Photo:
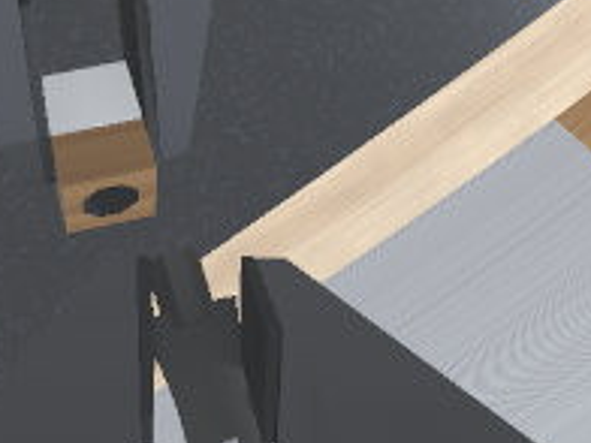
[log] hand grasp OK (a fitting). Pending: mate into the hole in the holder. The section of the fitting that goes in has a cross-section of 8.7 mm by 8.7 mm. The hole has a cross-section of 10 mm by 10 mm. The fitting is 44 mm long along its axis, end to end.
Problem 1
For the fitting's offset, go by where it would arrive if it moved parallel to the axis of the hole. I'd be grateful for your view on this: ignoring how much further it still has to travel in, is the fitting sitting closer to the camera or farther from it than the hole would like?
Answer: closer
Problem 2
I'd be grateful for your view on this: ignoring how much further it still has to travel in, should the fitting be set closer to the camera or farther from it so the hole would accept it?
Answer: farther
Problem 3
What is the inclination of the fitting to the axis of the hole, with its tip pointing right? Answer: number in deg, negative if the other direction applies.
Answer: -1
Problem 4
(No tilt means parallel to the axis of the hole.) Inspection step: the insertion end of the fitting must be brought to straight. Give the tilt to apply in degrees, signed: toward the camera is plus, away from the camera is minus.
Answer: -12°
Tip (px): [171, 257]
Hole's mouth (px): [110, 201]
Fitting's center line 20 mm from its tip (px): [205, 370]
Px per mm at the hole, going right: 5.7
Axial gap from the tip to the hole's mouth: 14.6 mm
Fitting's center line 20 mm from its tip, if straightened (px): [202, 365]
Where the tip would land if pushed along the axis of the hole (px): [150, 185]
